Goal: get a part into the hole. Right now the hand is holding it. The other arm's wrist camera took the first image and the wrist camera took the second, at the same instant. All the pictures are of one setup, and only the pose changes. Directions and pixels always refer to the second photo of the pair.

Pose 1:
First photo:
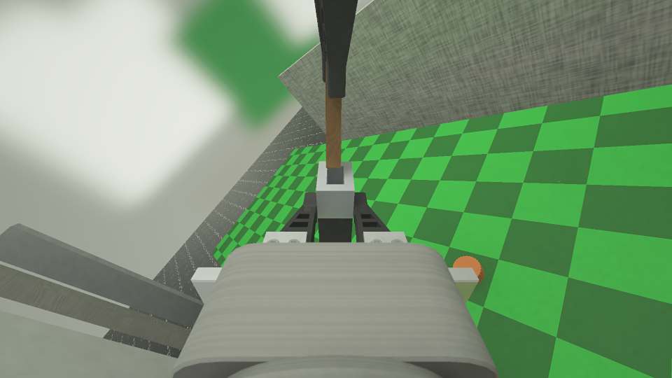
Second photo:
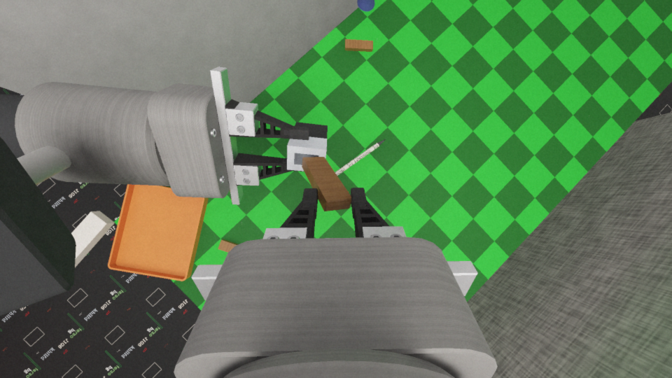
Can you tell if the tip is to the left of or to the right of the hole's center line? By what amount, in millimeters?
Right, 4.6 mm
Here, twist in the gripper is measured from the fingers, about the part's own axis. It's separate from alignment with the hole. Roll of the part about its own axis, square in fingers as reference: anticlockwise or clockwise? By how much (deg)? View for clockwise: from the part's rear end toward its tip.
Clockwise, 11°
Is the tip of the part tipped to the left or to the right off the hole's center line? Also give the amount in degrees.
Left, 21°
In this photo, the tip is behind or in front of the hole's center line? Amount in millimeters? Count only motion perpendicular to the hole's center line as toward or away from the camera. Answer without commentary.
In front, 1.3 mm
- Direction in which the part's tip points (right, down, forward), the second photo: [-0.36, -0.57, 0.74]

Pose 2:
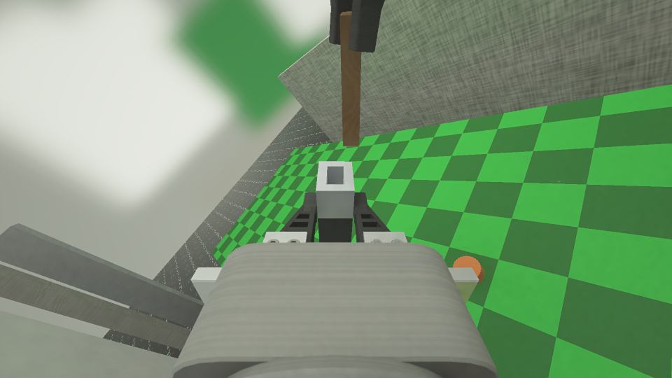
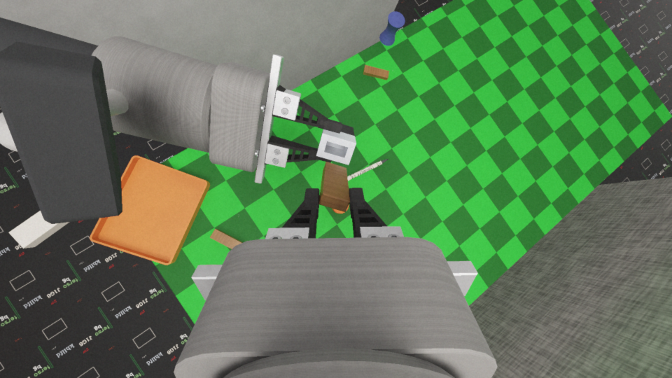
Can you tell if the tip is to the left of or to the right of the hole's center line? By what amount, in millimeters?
Left, 0.4 mm
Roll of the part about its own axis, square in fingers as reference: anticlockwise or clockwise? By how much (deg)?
Clockwise, 19°
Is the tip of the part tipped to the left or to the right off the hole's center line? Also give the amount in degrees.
Left, 1°
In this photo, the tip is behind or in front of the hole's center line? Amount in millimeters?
Behind, 7.6 mm
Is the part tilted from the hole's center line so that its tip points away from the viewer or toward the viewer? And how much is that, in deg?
Away, 2°
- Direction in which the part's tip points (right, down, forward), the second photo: [0.00, -0.45, 0.89]

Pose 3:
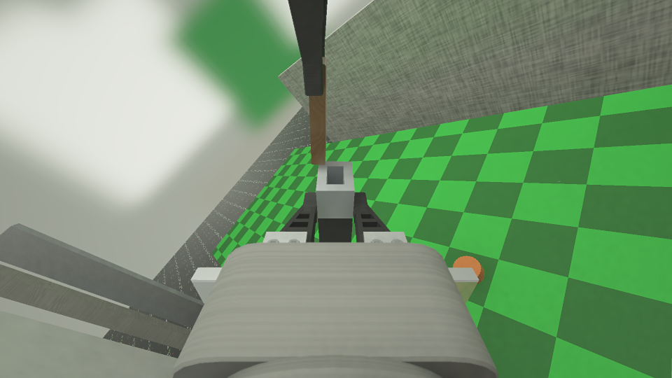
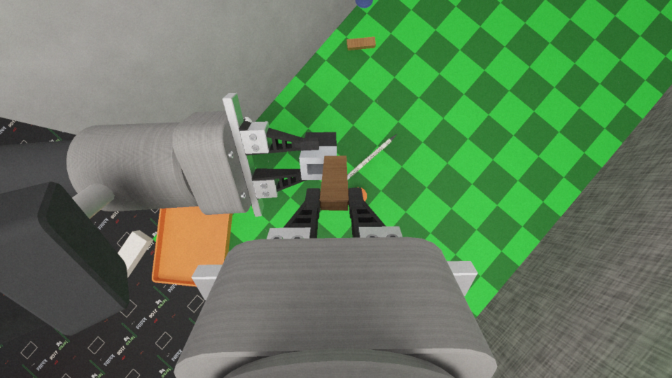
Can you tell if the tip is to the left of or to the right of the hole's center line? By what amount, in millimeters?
Right, 11.7 mm
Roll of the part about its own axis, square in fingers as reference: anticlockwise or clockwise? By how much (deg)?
0°
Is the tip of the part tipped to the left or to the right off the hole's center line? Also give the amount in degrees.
Right, 1°
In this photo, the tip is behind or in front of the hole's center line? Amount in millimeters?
In front, 10.2 mm
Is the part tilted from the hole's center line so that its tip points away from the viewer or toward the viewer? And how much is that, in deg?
Toward, 2°
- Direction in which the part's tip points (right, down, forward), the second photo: [0.01, -0.61, 0.79]

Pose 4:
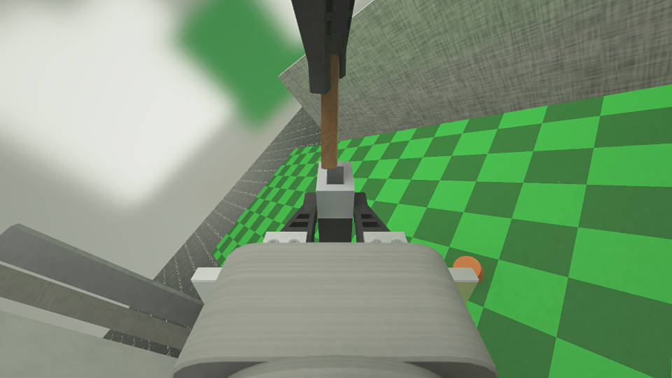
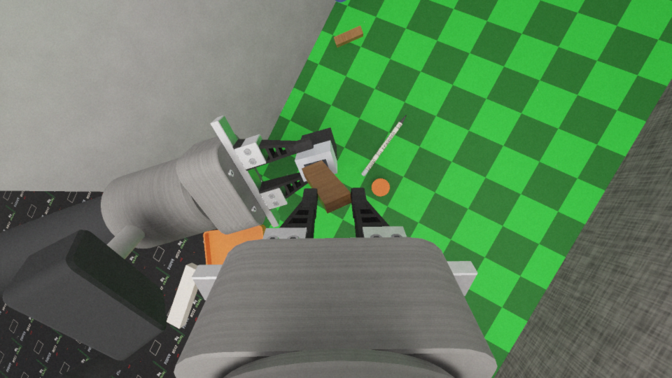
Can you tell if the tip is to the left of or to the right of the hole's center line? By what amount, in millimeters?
Left, 2.5 mm
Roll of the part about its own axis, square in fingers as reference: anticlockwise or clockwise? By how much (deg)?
Anticlockwise, 14°
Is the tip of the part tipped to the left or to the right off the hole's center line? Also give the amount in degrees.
Left, 20°
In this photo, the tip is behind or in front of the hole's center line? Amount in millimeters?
In front, 1.9 mm
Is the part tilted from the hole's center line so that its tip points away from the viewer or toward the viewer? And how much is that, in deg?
Away, 9°
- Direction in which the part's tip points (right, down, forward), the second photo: [-0.37, -0.45, 0.81]

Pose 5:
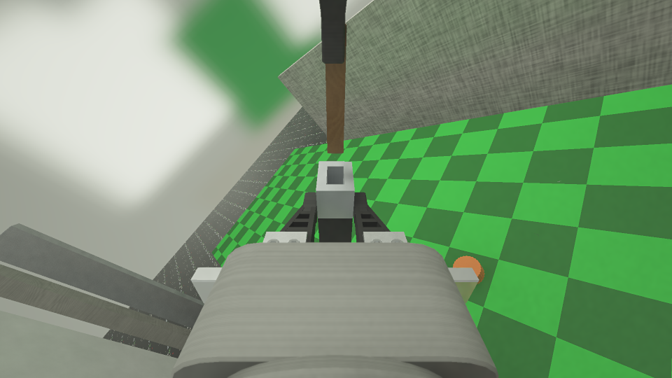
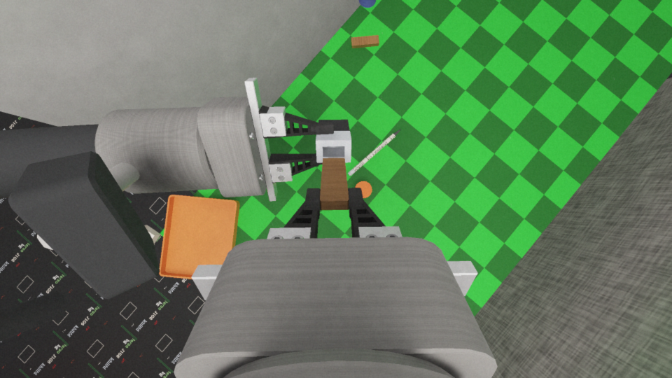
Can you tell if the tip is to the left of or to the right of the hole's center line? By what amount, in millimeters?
0.0 mm
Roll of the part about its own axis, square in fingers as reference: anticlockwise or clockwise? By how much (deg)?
0°
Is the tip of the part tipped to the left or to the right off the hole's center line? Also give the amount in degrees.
0°
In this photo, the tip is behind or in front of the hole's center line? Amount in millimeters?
0.0 mm
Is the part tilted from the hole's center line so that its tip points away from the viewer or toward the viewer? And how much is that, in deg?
0°
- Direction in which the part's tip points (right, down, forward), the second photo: [-0.01, -0.57, 0.82]
